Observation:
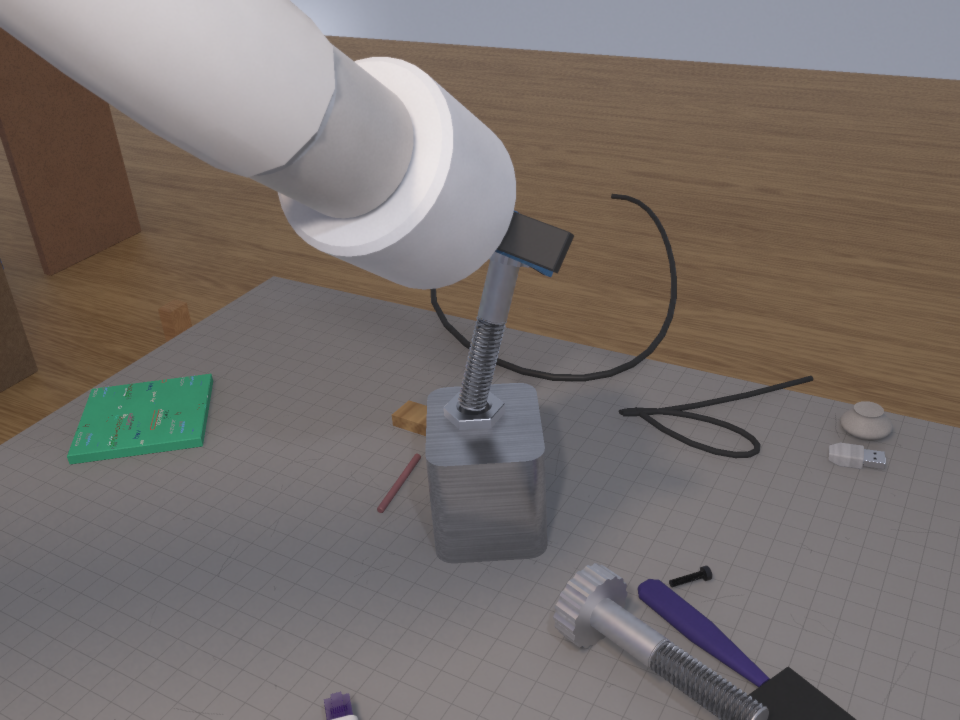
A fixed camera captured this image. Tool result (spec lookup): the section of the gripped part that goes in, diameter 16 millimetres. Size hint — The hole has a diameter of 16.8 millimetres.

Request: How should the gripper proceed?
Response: Tilt the gripped part's top 15.6 degrees to the left and 5.3 degrees toward the viewer, pivoting on its tip. Move the gripped part 1.4 mm to the right and 2.4 mm away from the viewer. Then slide it straight in.
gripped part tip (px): (471, 404)
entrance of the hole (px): (474, 404)
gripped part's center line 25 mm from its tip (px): (481, 363)
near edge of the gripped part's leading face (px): (472, 410)
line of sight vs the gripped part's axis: 63.1 degrees
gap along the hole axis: 2.2 mm
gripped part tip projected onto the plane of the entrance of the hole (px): (471, 407)
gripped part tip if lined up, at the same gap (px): (473, 401)
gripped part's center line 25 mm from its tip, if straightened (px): (468, 364)
